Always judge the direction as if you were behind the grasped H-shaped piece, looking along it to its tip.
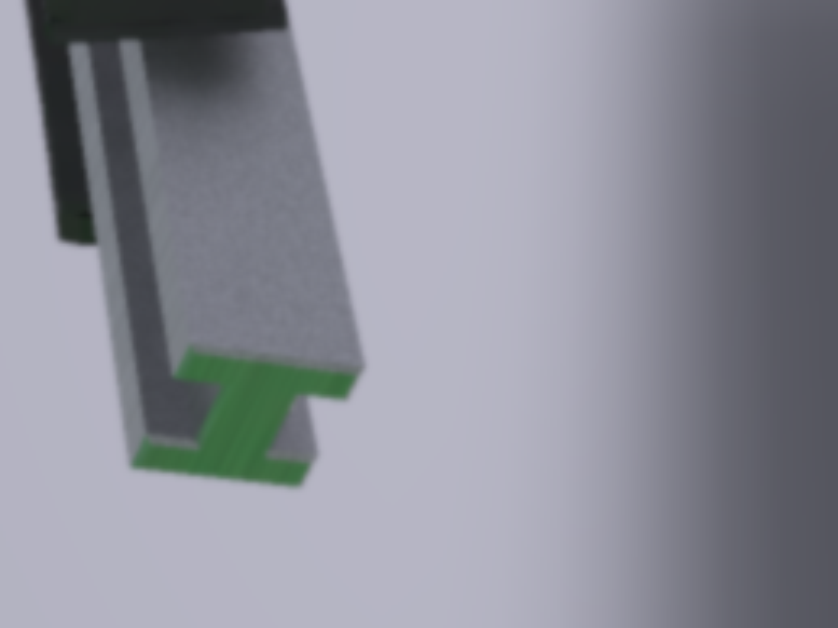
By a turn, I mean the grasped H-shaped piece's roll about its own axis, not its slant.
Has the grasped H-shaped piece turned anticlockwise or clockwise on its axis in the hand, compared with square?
anticlockwise
